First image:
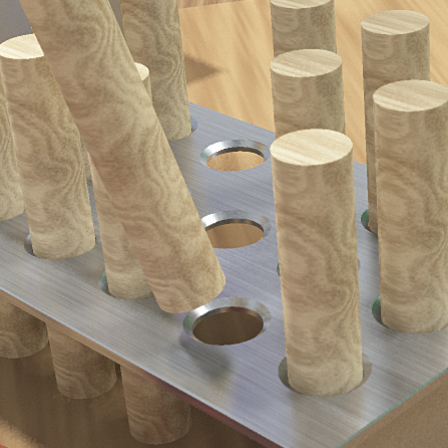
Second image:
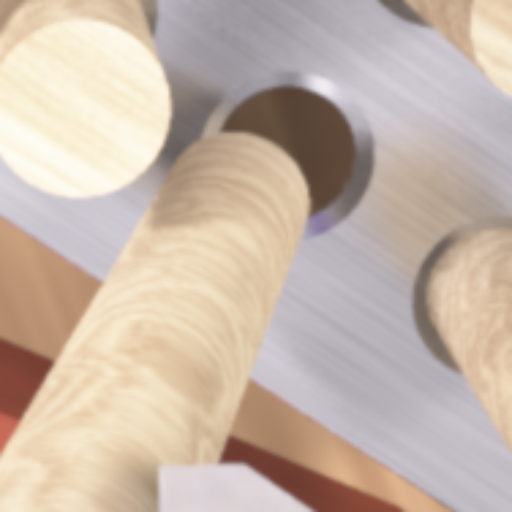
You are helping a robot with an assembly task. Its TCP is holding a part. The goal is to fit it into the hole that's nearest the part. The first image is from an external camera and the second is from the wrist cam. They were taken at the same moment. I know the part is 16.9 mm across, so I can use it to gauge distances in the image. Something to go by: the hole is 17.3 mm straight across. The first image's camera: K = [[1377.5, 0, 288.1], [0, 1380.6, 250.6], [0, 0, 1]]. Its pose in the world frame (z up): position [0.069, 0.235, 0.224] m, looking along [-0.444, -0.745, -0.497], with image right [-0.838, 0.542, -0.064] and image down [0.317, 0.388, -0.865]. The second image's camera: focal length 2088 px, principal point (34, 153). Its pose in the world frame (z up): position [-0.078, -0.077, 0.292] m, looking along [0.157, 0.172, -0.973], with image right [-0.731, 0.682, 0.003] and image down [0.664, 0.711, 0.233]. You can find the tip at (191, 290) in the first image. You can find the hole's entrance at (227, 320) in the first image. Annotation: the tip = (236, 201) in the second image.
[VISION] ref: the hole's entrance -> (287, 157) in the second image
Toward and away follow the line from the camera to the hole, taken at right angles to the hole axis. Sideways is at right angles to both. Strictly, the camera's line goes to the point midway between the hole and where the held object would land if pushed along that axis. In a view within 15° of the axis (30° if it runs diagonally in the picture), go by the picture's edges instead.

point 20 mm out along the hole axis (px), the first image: (219, 247)
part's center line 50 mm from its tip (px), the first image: (111, 107)
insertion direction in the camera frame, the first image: [0.06, 0.87, 0.50]
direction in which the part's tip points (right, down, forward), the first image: [0.31, 0.81, 0.50]
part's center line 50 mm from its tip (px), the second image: (156, 369)
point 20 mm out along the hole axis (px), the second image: (308, 199)
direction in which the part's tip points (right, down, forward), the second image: [0.24, -0.30, 0.92]
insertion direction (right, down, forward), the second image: [0.00, -0.23, 0.97]
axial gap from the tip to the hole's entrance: 0.0098 m
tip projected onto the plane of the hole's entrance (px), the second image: (228, 180)
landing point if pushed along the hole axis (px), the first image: (195, 325)
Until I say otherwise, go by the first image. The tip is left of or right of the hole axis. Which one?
left
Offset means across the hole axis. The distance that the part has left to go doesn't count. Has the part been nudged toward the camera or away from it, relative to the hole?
Toward it
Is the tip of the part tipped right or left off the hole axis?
right
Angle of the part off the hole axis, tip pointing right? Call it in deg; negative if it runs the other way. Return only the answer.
14.8
